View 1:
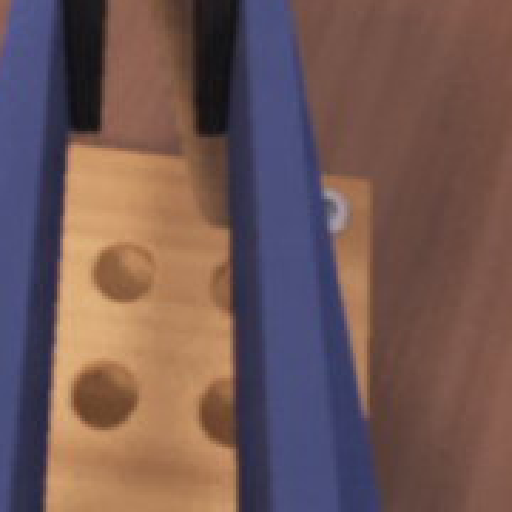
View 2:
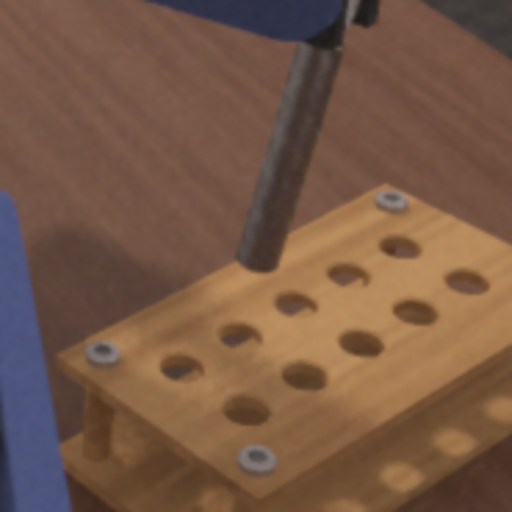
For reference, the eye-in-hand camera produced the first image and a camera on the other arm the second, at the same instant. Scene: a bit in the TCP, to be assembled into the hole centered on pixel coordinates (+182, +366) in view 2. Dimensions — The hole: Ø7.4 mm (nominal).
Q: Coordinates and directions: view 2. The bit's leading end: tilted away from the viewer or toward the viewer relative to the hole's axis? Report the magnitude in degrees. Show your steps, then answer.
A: If it were straight, the bit would be seen about 56° from end-on
It's seen about 61° from end-on
Its back end leans 61 - 56 = 5° away from the viewer, so its leading end points toward the viewer
Final answer: Toward, 5 degrees
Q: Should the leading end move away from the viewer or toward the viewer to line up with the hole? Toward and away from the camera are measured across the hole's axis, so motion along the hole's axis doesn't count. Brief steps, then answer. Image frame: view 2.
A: View 2: leading end at [256, 264], hole at [182, 366]
View 1: leading end at [229, 202], hole at [232, 410]
Let g be the gap along the axis, d the offset away from view 2's camera, and s the offset to the right in view 2
s ≈ 9.6 mm
In view 2 it looks 17.0 mm out along the axis: 0.78 g + 0.62 d - 0.01 s = 17.0
In view 1 it looks 18.6 mm out along the axis: 0.34 g - 0.6 d + 0.72 s = 18.6
Solving: g = 25.8 mm, d = -4.9 mm
Final answer: Away
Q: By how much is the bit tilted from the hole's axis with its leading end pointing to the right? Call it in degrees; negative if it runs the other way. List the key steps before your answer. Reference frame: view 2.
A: Leading end at [256, 264]
30 mm back along its center line: [307, 91]
If it were straight, that would be at [278, 95]
The difference has a component of 28.7 px to the right
At about 7.21 px/mm, that's 28.7 / 7.21 = 4.0 mm
Its back end leans asin(4.0 / 30) = 8° that way, so its leading end points to the left
Final answer: -8
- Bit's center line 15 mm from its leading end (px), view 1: [211, 113]
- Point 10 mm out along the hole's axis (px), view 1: [236, 373]
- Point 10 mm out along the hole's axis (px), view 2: [187, 319]
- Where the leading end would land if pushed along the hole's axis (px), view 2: [239, 392]
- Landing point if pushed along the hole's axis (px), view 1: [221, 313]
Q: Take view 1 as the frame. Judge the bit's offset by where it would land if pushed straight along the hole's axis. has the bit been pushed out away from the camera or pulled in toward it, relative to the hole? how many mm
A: pushed out away from the camera, 10.5 mm
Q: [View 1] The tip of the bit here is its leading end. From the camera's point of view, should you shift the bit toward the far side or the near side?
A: The near side
